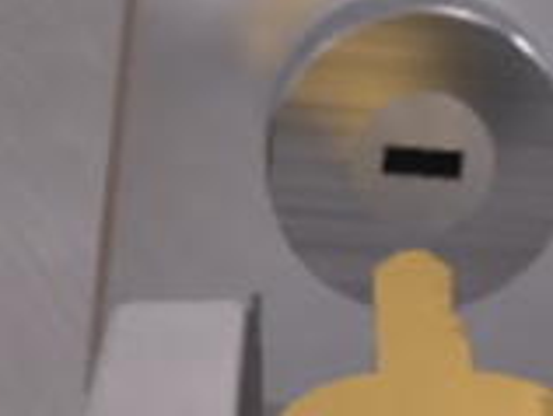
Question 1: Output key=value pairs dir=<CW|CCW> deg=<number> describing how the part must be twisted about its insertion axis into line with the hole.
dir=CW deg=7
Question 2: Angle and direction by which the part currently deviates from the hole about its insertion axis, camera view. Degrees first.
7° counterclockwise
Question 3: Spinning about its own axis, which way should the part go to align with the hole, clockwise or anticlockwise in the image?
It should go clockwise.
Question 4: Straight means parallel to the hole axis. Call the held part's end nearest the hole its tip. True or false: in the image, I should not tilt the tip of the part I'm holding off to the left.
False
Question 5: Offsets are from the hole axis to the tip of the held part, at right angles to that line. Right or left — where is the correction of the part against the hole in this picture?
Right
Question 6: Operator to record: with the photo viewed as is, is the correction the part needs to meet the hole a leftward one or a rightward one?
Rightward
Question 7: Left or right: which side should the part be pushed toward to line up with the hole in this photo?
right
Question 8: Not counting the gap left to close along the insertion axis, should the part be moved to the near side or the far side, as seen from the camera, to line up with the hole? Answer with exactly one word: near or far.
near
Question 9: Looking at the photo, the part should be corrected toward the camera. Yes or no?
Yes
